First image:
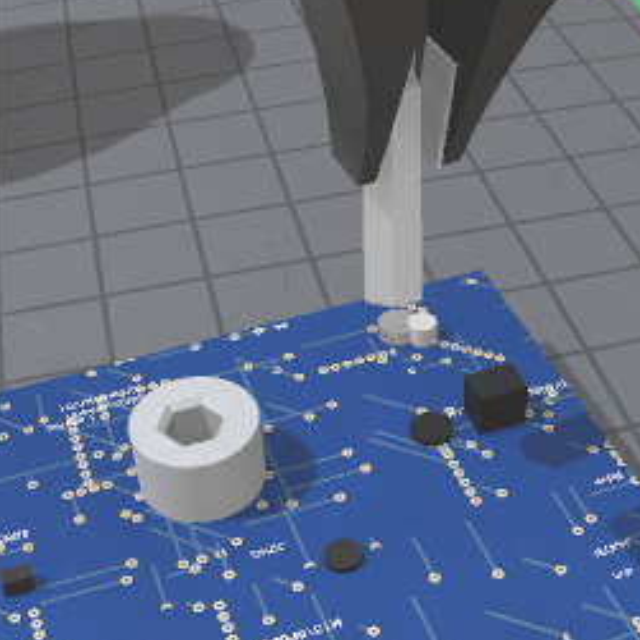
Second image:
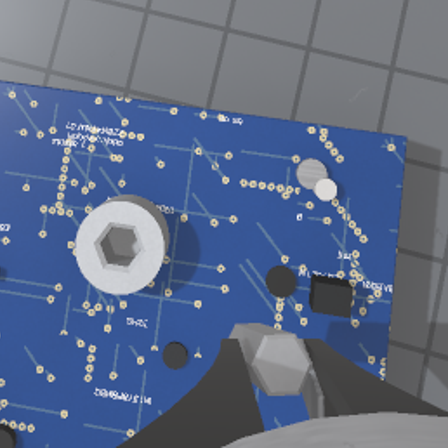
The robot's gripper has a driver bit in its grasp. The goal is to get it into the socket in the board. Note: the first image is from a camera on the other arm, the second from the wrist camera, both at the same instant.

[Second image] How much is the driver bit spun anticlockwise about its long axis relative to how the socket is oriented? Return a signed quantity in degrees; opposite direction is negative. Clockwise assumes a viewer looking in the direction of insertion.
9

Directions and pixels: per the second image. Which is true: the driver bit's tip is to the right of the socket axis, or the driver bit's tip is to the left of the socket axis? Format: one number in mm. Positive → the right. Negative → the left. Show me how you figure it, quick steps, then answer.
Tip at x=248, y=346, socket at x=119, y=247
Gap along the axis ≈ 21.4 mm
Pushed straight in, it lands at x=246, y=312
Its miss has a component of 126.5 px to the right
Scale that way ≈ 4.51 px/mm
Offset = 126.5 / 4.51 = 28.0 mm
Final answer: 28.0

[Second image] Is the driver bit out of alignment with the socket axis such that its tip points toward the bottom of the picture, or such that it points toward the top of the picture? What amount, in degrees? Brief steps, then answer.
Tip at x=248, y=346
30 mm back along its center line: x=280, y=363
If it were straight, that would be at x=252, y=418
The difference has a component of 52.0 px toward the top of the picture
At about 7.33 px/mm, that's 52.0 / 7.33 = 7.1 mm
Its rear end leans asin(7.1 / 30) = 14° that way, so its tip points toward the bottom of the picture
Final answer: 14 degrees down

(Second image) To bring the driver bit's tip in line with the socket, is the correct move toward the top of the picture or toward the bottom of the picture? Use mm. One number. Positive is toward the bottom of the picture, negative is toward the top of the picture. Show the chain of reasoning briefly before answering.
Tip at x=248, y=346, socket at x=119, y=247
Gap along the axis ≈ 21.4 mm
Pushed straight in, it lands at x=246, y=312
Its miss has a component of 62.7 px toward the bottom of the picture
Scale that way ≈ 4.72 px/mm
Offset = 62.7 / 4.72 = 13.3 mm
Final answer: -13.3

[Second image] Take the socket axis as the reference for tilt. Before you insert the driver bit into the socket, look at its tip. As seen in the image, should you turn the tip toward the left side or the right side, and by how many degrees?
The right side, 8 degrees

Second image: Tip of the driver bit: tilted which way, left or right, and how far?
8° to the left
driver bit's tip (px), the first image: x=393, y=297
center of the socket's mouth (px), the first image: x=193, y=420
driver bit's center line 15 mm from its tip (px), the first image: x=392, y=196
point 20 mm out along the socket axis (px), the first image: x=176, y=317
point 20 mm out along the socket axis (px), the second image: x=102, y=268
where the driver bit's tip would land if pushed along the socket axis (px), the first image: x=396, y=409
